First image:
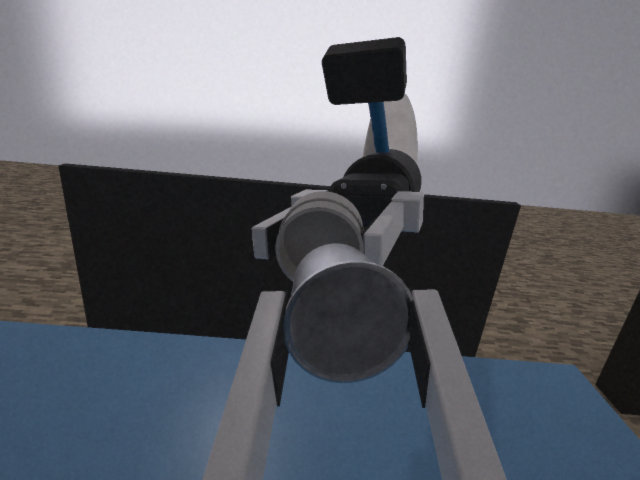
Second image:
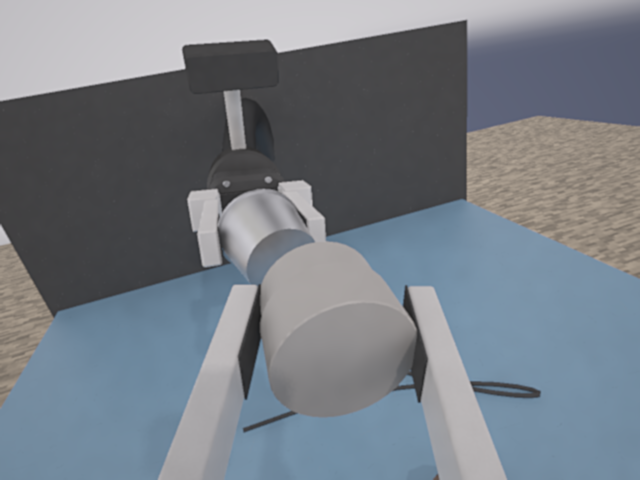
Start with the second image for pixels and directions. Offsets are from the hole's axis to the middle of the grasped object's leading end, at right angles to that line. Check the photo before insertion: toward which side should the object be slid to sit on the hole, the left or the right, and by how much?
The right, 9 mm
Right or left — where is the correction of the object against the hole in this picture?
Right
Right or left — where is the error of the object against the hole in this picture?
Left
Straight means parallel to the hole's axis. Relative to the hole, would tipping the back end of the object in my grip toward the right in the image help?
Yes
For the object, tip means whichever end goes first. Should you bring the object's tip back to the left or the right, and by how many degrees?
The left, 10°
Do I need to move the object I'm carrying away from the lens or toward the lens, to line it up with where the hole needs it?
I need to move it toward the lens.
